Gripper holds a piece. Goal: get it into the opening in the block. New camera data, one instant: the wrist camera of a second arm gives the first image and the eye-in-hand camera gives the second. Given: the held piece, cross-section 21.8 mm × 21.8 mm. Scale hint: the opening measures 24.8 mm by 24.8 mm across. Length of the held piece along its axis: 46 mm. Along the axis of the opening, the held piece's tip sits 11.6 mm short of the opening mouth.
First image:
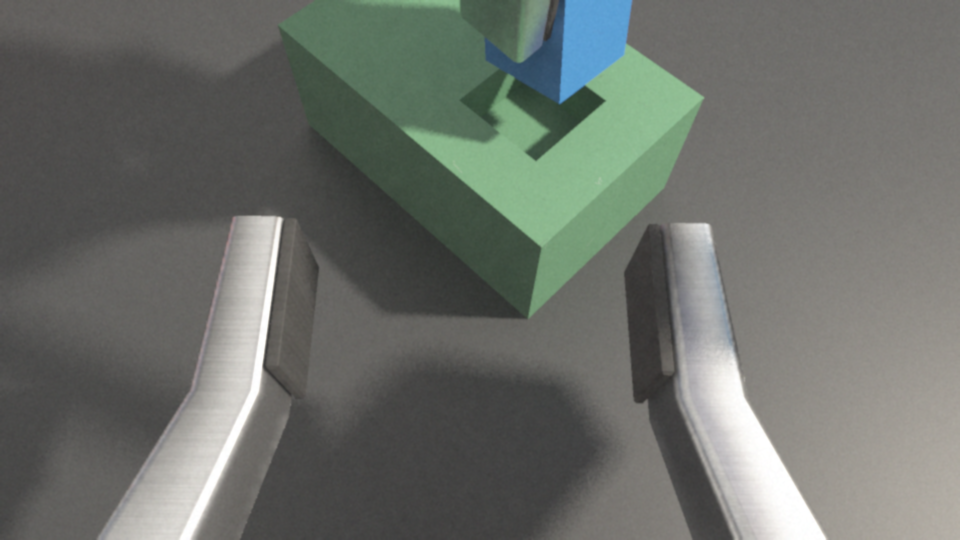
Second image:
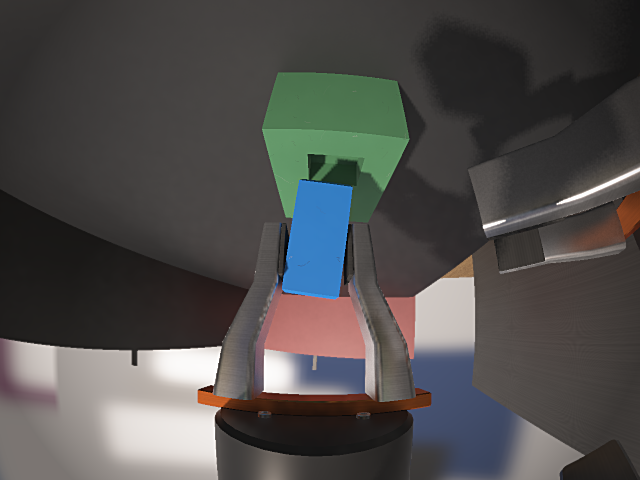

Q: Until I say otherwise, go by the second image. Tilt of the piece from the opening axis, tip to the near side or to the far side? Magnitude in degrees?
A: Near side, 9°
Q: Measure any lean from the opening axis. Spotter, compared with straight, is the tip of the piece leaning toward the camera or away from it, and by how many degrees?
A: Toward the camera, 9°
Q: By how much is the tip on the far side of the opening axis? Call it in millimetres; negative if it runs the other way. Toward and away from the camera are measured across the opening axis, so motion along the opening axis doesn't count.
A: -2.0
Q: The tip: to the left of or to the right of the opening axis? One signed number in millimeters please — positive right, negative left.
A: -3.6
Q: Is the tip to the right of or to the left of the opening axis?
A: Left
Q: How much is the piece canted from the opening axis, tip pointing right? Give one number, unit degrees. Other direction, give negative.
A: 5
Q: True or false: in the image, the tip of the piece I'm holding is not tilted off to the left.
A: True
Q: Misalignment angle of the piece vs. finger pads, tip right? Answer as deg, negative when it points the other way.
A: 7
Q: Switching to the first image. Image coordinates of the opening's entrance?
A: (532, 100)
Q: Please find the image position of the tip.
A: (554, 62)
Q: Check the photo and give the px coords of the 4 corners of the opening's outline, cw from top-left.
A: (458, 100), (529, 44), (606, 100), (535, 161)
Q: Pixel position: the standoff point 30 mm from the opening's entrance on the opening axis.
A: (544, 1)
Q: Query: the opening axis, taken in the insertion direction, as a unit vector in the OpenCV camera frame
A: [-0.02, 0.45, 0.89]
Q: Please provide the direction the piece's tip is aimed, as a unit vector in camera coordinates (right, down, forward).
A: [0.04, 0.59, 0.81]
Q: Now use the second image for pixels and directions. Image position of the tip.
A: (325, 189)
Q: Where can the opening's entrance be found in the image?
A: (334, 171)
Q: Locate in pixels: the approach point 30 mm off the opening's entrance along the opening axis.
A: (331, 230)
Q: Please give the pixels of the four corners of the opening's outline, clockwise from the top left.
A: (307, 153), (364, 157), (356, 185), (308, 182)
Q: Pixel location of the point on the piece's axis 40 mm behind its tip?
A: (312, 279)
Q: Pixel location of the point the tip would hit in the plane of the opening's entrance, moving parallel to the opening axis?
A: (326, 168)
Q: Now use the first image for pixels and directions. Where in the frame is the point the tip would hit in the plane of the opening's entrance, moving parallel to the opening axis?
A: (549, 96)
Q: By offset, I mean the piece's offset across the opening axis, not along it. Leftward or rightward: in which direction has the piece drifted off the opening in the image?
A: Rightward
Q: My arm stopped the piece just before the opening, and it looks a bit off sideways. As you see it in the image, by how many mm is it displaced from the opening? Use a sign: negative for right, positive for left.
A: -3.7 mm
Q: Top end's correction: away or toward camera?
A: toward
